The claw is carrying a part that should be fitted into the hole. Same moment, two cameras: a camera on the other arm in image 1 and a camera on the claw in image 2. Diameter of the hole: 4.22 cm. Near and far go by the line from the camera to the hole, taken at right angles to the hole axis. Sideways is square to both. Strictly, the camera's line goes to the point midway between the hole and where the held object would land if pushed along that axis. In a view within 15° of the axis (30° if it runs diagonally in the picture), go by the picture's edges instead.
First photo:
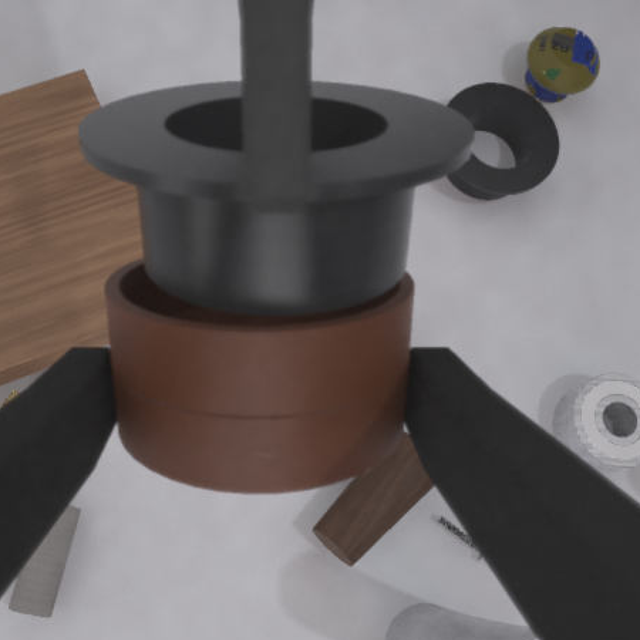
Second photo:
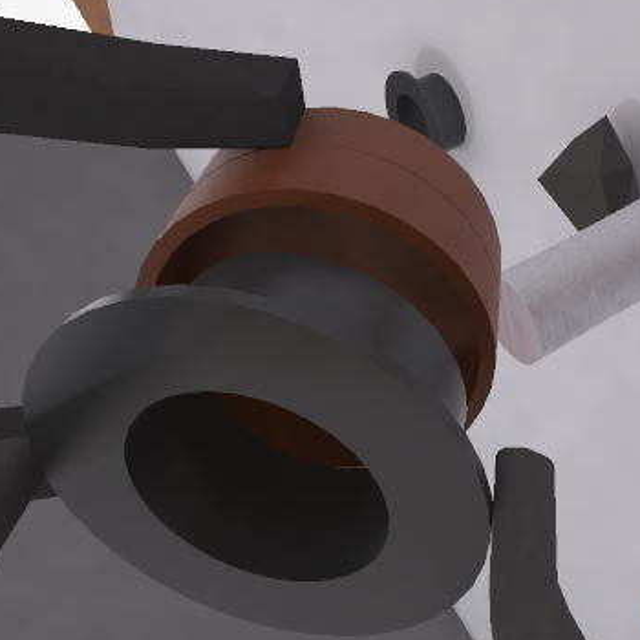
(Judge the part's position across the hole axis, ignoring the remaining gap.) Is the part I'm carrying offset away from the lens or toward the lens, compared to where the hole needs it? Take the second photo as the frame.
It's offset away from the lens.
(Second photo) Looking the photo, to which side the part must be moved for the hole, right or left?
Left
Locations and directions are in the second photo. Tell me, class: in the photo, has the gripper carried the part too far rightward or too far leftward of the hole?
It has carried it too far rightward.
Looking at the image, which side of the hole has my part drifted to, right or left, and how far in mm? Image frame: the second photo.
Right, 1.2 mm
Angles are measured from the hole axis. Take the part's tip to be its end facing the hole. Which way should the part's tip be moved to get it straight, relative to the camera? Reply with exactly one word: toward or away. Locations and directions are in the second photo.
away
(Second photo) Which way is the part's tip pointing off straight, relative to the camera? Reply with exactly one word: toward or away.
toward
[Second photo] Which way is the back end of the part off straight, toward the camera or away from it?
Away from the camera, by 3°.
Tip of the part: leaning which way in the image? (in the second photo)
Right
